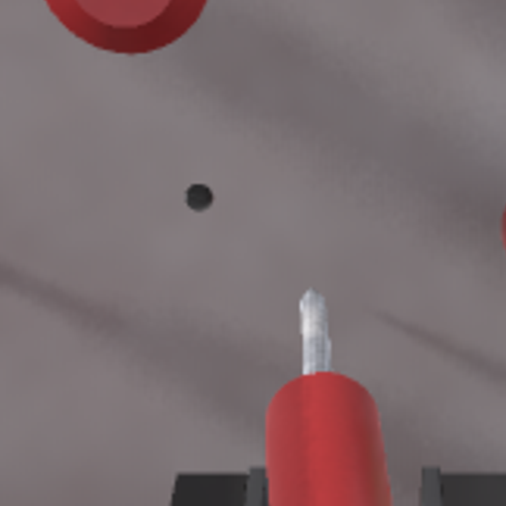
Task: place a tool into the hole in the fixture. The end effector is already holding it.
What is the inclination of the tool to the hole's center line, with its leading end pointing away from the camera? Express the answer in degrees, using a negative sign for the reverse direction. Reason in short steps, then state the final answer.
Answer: Leading end at (311, 289)
30 mm back along its center line: (322, 425)
If it were straight, that would be at (321, 422)
The difference has a component of 2.5 px farther from the camera
At about 10.05 px/mm, that's 2.5 / 10.05 = 0.2 mm
Its tail end leans asin(0.2 / 30) = 0° that way
Answer: 0
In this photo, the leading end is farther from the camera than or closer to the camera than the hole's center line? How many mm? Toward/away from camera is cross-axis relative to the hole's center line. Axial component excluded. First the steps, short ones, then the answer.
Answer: Leading end at (311, 289), hole at (199, 197)
Gap along the axis ≈ 1.9 mm
Pushed straight in, it lands at (311, 281)
Its miss has a component of 81.7 px farther from the camera
Scale that way ≈ 9.27 px/mm
Offset = 81.7 / 9.27 = 8.8 mm
Answer: farther, 8.8 mm
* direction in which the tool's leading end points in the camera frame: [-0.07, -0.59, 0.81]
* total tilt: 1°
